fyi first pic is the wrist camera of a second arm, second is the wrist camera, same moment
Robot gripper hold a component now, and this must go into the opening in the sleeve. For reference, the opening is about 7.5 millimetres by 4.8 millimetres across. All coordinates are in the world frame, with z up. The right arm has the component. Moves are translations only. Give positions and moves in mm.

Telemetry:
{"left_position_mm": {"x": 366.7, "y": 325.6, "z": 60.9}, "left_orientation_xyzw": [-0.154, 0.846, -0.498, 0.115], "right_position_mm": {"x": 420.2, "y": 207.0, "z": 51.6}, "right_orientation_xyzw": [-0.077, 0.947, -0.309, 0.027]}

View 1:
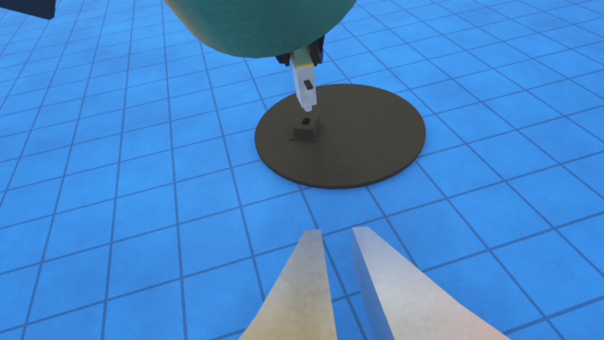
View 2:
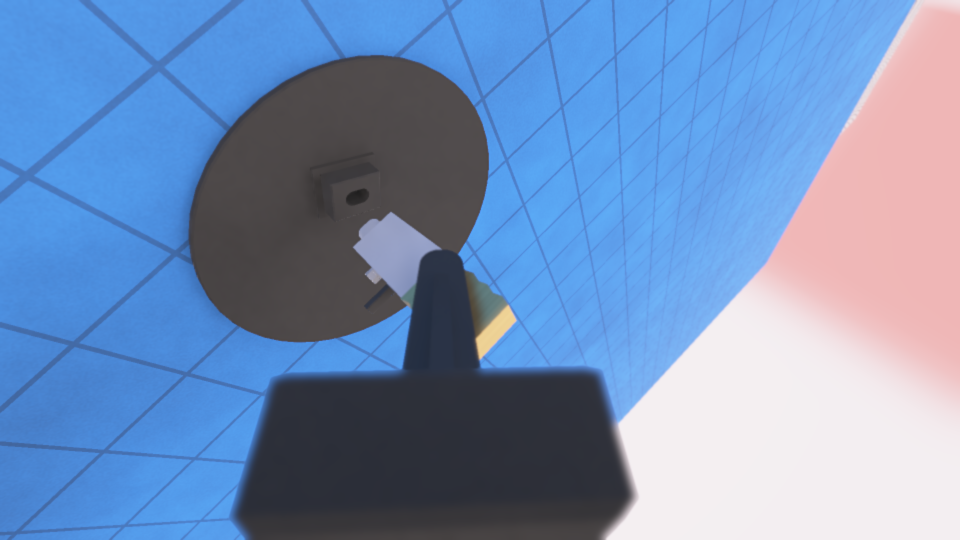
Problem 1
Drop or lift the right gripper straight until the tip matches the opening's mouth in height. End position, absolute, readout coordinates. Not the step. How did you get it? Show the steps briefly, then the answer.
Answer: Now at {"x": 420.2, "y": 207.0, "z": 51.6}
Move by {"x": 0.0, "y": 0.0, "z": -11.2}
x: 420.2 + 0.0 = 420.2
y: 207.0 + 0.0 = 207.0
z: 51.6 - 11.2 = 40.4
=> {"x": 420.2, "y": 207.0, "z": 40.4}
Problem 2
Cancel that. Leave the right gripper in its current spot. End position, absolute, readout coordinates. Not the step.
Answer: {"x": 420.2, "y": 207.0, "z": 51.6}
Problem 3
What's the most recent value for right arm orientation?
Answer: [-0.077, 0.947, -0.309, 0.027]
